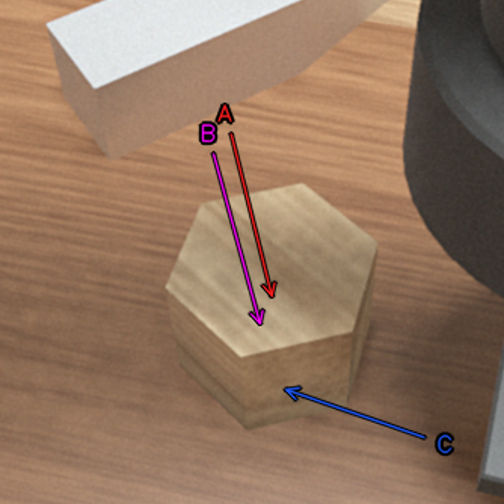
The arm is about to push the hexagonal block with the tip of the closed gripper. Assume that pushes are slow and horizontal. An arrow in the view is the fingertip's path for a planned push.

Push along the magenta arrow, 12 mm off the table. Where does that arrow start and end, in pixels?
From (213, 153) to (260, 323)

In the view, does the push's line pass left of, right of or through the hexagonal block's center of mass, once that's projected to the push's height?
Left of it

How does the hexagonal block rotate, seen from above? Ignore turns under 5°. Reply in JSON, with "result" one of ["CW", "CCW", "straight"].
{"result": "CCW"}
